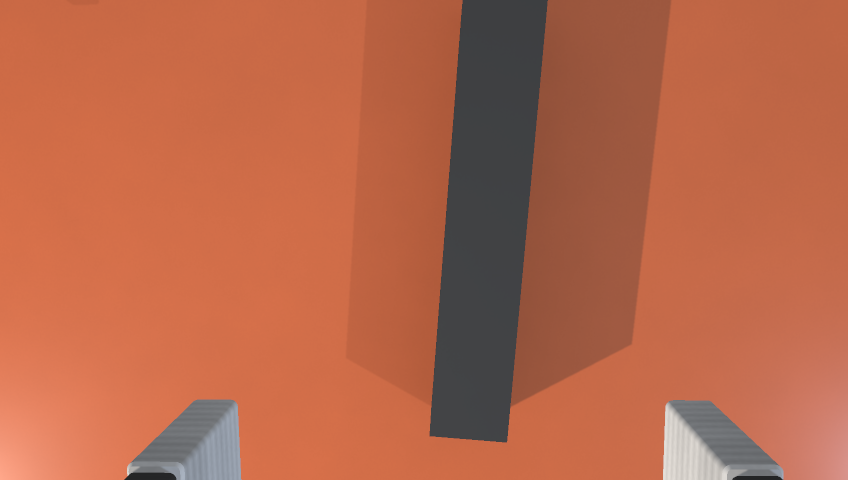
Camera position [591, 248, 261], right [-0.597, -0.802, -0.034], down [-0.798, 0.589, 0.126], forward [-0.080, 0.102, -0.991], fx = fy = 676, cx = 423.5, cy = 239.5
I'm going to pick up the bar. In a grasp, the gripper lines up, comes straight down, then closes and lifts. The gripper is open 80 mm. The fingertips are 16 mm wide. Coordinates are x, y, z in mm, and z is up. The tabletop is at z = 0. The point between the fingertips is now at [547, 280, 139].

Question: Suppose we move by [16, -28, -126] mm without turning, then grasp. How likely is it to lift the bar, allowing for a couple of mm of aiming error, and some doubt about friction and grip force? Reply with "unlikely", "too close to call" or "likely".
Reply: likely

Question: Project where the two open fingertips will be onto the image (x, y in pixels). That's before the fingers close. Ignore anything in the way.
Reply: [376, 224] and [594, 223]

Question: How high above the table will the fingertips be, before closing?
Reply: 13 mm

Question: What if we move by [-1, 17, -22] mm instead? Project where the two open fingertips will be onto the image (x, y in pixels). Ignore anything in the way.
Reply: [214, 449] and [569, 451]

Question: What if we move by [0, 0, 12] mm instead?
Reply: [219, 475] and [685, 478]

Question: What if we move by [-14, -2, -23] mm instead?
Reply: [314, 445] and [671, 447]

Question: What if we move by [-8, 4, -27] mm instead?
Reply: [285, 433] and [633, 434]

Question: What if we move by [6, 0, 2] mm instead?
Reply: [218, 428] and [649, 429]
